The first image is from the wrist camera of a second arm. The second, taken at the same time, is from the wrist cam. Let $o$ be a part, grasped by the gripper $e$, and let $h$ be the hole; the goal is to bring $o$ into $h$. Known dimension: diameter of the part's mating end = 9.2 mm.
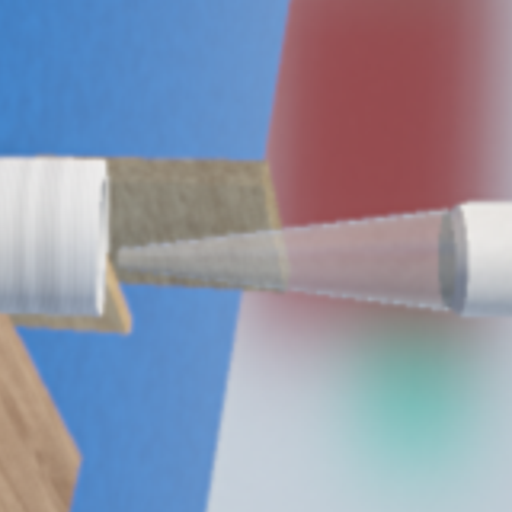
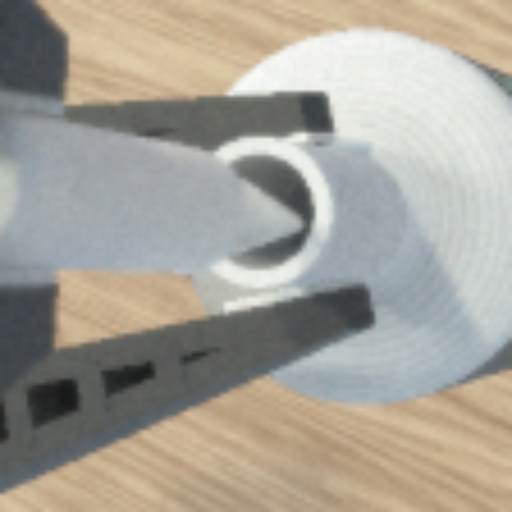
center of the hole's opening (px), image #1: (102, 237)
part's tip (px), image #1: (118, 258)
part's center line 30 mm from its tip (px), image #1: (448, 259)
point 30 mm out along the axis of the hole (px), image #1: (439, 245)
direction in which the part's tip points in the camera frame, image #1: [-0.98, 0.00, 0.17]
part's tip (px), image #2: (293, 223)
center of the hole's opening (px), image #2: (257, 211)
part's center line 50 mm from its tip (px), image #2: (99, 200)
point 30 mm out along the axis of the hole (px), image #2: (151, 206)
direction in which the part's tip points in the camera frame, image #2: [0.40, 0.05, 0.92]
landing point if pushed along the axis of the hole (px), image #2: (297, 223)
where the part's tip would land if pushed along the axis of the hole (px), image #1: (104, 258)
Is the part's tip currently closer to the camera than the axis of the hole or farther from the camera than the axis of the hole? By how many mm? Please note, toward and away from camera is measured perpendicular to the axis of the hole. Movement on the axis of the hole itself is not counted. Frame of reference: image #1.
farther, 3.7 mm
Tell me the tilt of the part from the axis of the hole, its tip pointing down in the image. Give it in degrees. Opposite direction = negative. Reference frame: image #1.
1
